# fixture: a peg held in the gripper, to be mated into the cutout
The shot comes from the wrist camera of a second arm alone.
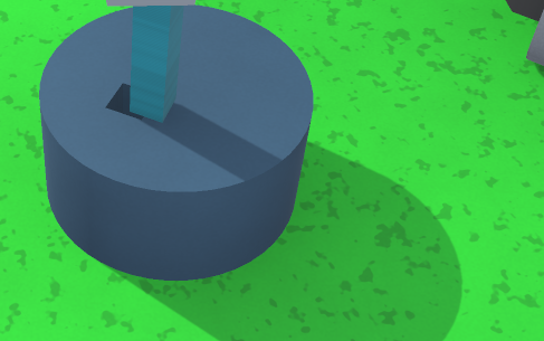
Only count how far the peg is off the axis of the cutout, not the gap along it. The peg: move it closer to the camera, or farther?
Farther

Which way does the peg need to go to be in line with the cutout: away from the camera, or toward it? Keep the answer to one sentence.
It needs to go away from the camera.

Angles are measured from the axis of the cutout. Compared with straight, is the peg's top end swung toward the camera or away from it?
The top end is swung toward the camera.

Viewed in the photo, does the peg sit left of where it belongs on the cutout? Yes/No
No

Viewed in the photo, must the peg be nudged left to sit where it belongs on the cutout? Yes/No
Yes
